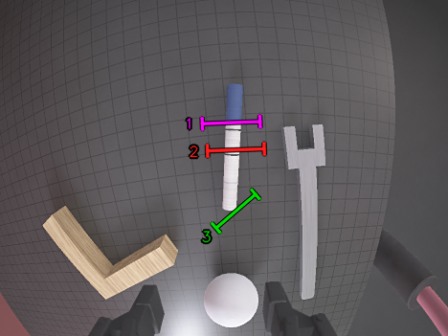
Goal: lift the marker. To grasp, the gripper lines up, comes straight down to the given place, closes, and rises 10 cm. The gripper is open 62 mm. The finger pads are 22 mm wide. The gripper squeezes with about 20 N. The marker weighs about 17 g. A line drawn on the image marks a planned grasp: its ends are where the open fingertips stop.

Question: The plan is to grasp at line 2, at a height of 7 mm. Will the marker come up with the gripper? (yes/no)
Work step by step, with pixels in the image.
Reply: Open fingertips: (207, 150) and (264, 148)
Way in: clear.
The fingers overlap it by 9 mm from their tips.
Width at the pads: 16 mm
Once gripped, the pads press on it head-on.
Weight: about 17 g
Center of mass: (232, 147), 2 mm horizontally from the middle of where it's gripped
The pads can hold that.
Answer: yes
